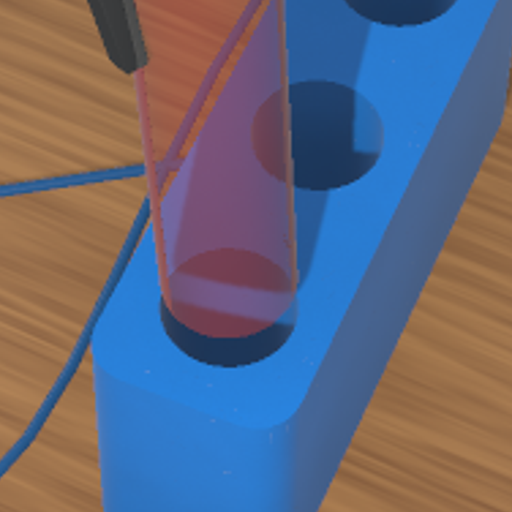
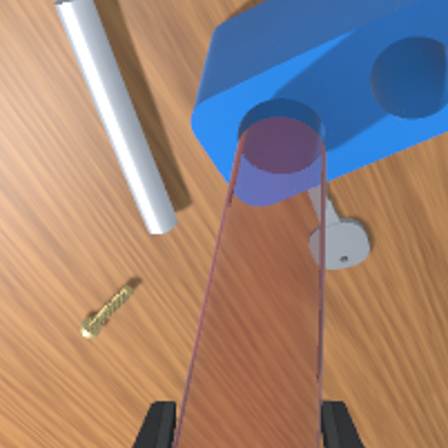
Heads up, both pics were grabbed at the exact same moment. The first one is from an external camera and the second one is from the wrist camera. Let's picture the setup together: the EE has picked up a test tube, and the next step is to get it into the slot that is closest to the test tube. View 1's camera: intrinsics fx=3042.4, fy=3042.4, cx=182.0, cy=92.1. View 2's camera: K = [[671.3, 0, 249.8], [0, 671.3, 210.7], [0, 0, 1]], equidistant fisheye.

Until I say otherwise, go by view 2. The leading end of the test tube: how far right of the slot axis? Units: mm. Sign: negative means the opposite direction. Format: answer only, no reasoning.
0.0
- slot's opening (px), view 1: (228, 307)
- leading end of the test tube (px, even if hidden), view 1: (229, 280)
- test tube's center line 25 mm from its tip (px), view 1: (223, 213)
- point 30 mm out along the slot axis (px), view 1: (229, 224)
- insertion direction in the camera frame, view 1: [0.01, 0.58, 0.82]
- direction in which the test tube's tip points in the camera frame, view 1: [0.06, 0.55, 0.83]
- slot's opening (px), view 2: (281, 137)
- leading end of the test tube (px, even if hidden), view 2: (281, 154)
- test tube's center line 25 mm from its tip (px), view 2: (275, 203)
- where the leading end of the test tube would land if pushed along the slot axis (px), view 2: (281, 137)
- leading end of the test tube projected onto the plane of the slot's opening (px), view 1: (228, 307)
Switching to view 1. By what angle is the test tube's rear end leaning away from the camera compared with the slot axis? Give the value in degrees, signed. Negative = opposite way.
-2
